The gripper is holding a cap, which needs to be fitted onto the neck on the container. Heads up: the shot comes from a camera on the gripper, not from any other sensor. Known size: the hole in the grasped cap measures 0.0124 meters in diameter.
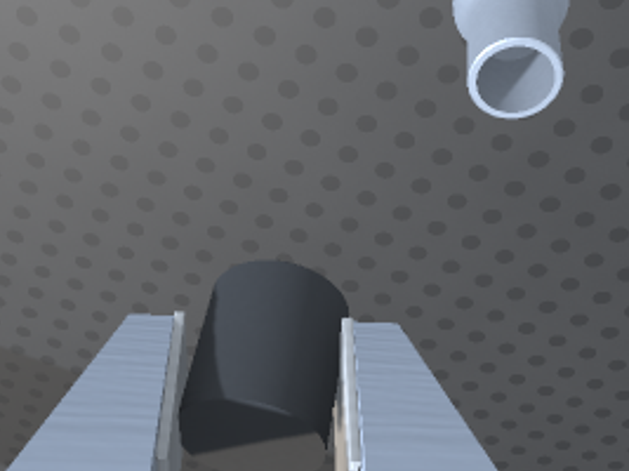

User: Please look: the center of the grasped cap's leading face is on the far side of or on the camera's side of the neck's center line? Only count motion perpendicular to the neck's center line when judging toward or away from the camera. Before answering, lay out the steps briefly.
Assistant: Leading end at (280, 305), neck at (515, 80)
Gap along the axis ≈ 26.6 mm
Pushed straight on, it lands at (307, 158)
Its miss has a component of 87.7 px away from the camera
Scale that way ≈ 6.82 px/mm
Offset = 87.7 / 6.82 = 12.9 mm
So: far side

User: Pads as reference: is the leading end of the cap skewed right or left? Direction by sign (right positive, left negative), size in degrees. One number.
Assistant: 9

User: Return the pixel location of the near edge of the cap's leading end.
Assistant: (276, 258)

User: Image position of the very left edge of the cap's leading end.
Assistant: (213, 298)

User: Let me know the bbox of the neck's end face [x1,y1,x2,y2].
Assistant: [467, 38, 563, 119]

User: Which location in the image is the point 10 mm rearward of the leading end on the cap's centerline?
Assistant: (264, 378)

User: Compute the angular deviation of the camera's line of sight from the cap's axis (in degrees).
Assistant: 52

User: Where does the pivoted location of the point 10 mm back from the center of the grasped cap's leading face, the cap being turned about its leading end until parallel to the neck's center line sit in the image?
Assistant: (267, 374)
